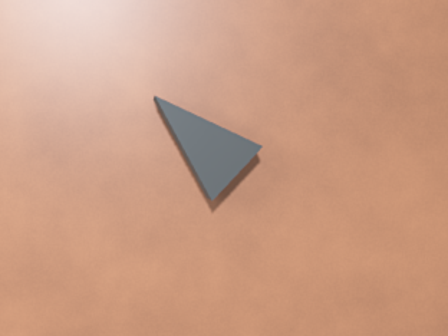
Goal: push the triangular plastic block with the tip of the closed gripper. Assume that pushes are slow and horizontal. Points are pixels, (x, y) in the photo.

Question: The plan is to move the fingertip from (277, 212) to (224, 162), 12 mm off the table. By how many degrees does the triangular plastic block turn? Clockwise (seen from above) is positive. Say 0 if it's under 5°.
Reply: 0
